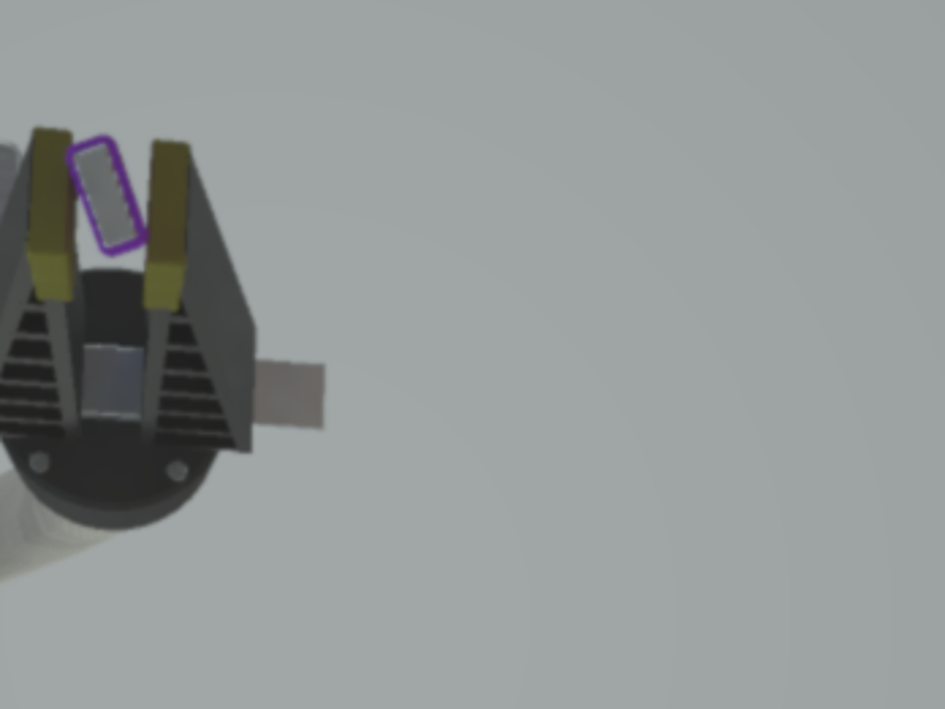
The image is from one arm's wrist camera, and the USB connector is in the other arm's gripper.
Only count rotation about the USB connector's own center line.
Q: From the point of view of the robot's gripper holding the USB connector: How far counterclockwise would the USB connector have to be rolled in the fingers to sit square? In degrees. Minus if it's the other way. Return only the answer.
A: 23

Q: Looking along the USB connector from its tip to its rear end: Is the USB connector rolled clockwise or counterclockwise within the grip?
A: Counterclockwise

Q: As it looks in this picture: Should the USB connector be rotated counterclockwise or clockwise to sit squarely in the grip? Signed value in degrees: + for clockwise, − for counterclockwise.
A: 23
